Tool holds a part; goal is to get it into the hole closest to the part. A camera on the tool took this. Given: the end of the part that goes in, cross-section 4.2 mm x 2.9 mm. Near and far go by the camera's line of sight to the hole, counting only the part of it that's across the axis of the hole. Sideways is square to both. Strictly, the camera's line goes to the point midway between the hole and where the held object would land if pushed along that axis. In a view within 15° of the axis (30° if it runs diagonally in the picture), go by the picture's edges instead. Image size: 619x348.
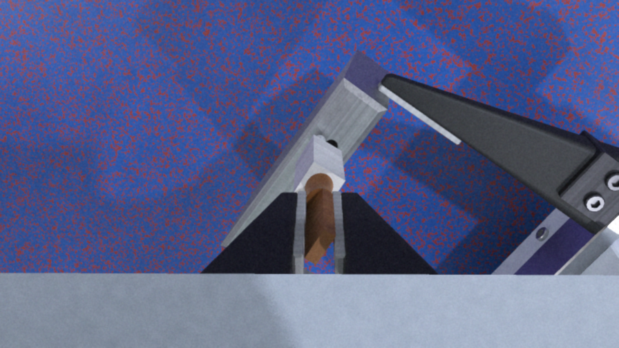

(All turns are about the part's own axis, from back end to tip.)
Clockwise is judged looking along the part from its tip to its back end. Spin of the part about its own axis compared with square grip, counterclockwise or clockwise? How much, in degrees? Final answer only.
Counterclockwise, 32°
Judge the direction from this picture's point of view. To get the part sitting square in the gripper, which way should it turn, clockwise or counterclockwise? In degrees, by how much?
Counterclockwise, 32°
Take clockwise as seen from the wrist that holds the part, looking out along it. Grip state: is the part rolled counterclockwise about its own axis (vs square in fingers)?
No
